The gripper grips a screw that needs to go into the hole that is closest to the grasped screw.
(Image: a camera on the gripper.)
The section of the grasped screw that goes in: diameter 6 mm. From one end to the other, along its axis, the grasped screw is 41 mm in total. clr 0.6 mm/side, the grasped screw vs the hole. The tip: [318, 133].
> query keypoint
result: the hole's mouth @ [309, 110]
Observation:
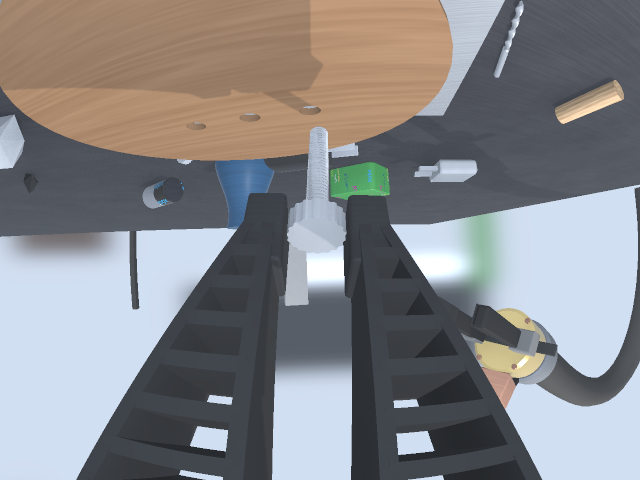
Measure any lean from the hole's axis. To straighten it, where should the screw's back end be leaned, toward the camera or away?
It should be leaned away from the camera.
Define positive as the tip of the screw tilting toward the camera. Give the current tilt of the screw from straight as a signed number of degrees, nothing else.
-33
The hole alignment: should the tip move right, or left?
Left
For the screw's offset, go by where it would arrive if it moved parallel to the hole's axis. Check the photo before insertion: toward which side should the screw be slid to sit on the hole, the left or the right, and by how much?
The left, 2.7 mm
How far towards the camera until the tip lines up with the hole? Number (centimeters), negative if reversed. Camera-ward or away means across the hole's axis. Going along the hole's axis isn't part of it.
-0.03
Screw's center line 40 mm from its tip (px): [316, 232]
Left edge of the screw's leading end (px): [309, 133]
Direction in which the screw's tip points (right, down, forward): [0.01, -0.81, 0.59]
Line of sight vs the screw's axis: 36 degrees
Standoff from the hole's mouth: 0.85 cm
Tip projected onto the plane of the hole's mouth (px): [318, 110]
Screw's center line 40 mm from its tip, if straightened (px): [323, 258]
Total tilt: 34 degrees
